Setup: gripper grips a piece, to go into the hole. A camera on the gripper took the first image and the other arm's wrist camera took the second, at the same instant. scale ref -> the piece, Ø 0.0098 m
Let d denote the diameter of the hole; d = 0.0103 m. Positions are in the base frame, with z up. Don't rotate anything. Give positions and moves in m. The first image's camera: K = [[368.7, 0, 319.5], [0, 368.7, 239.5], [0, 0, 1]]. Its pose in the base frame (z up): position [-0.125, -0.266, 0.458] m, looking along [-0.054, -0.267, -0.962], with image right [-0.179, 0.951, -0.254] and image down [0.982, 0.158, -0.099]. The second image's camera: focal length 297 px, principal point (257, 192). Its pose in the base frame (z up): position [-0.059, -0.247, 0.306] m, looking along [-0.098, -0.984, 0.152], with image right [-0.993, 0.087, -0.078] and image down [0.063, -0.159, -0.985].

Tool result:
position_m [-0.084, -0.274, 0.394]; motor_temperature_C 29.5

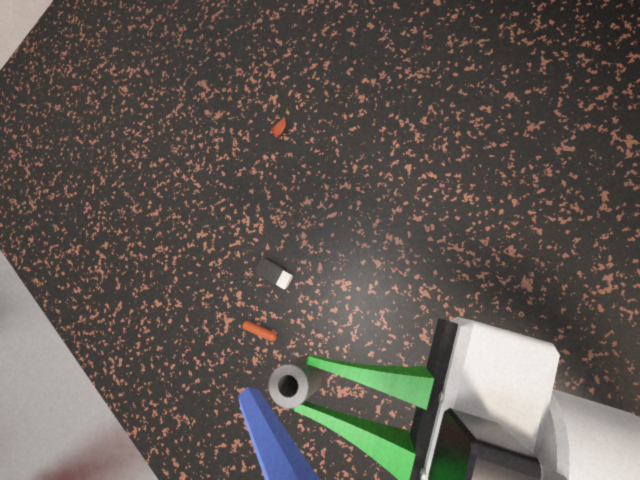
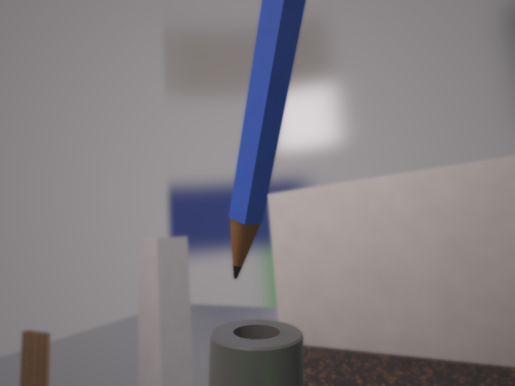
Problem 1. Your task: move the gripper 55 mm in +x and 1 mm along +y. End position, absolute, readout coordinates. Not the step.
[-0.029, -0.273, 0.394]

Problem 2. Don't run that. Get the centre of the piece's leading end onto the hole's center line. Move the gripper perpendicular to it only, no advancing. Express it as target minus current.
[-0.005, 0.017, -0.001]
